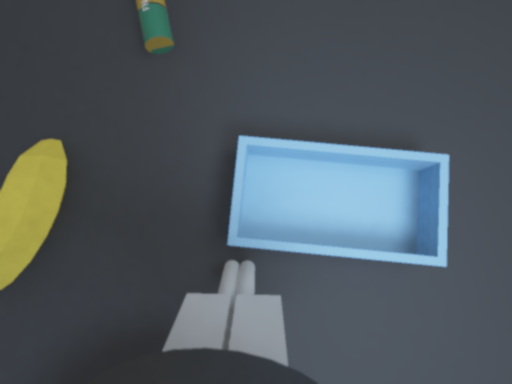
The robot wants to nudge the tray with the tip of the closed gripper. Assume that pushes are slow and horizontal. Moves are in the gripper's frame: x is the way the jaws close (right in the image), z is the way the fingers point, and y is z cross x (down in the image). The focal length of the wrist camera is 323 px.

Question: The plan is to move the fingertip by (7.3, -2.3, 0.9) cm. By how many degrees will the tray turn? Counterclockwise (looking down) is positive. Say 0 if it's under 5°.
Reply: 13

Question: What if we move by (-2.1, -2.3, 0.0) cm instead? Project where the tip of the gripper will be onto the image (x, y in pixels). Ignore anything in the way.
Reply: (199, 234)
